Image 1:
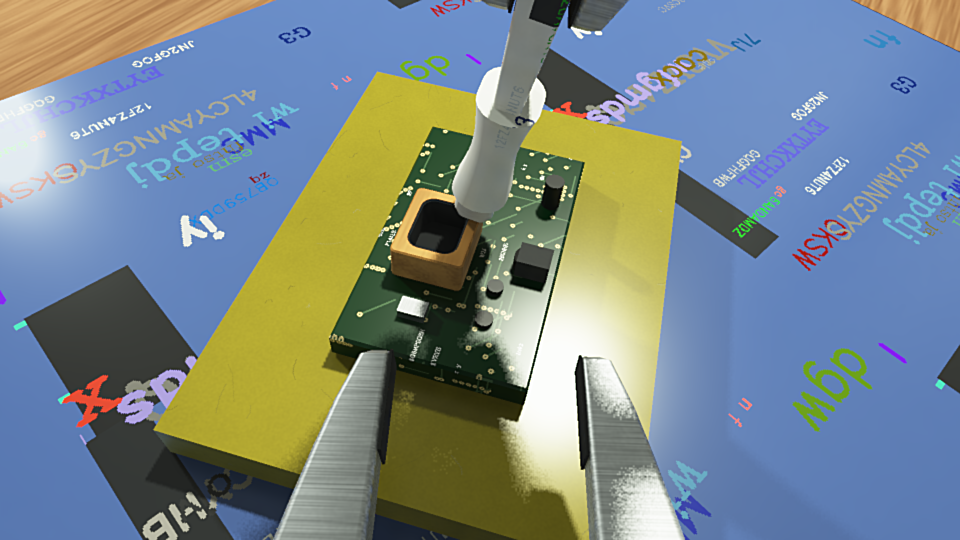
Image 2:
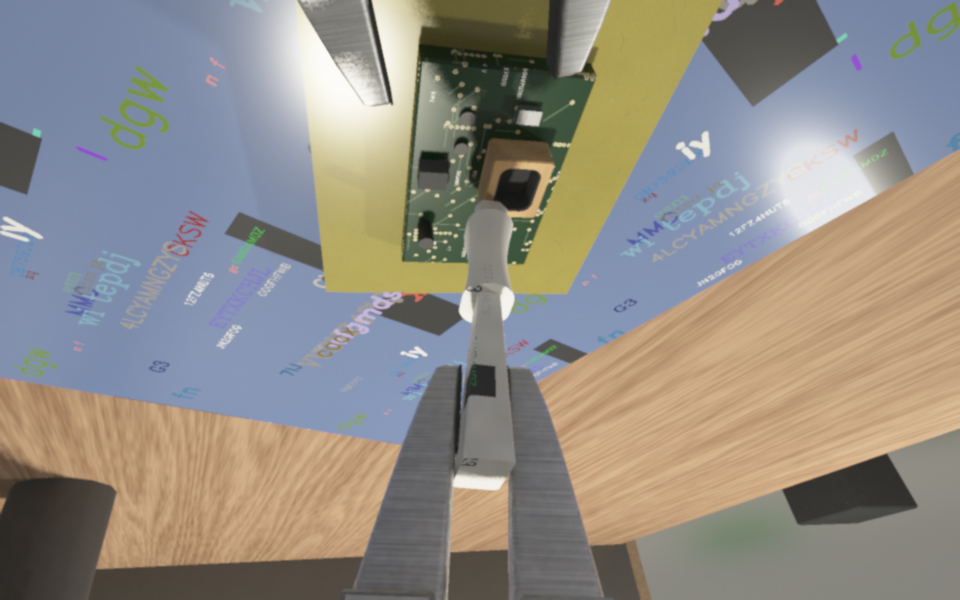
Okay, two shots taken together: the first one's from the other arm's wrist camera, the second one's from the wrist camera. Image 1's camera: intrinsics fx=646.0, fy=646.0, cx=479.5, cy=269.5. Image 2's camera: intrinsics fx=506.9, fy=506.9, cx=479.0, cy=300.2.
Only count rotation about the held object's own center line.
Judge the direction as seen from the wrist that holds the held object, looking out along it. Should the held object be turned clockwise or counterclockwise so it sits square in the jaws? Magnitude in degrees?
9 degrees counterclockwise
